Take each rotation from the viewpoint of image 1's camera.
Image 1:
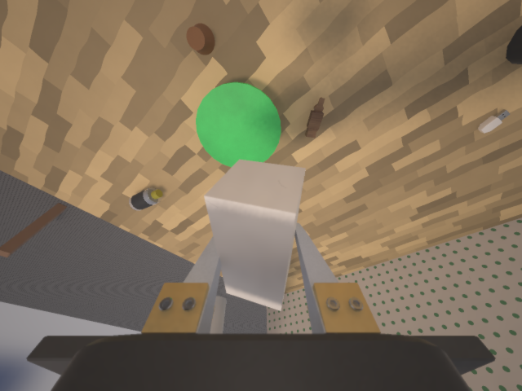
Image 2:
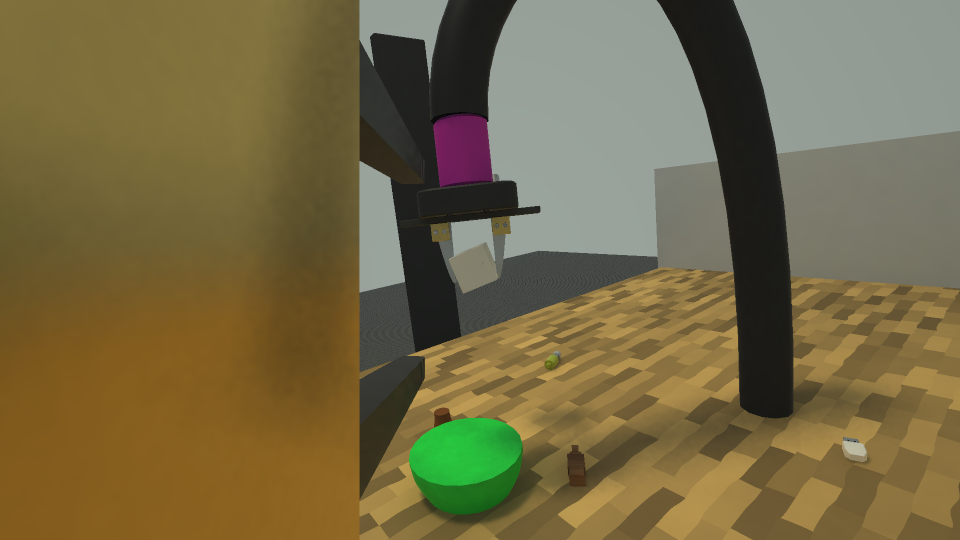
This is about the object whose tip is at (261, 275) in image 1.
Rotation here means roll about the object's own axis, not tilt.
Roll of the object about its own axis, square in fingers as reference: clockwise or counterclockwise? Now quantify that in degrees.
Clockwise, 17.0°
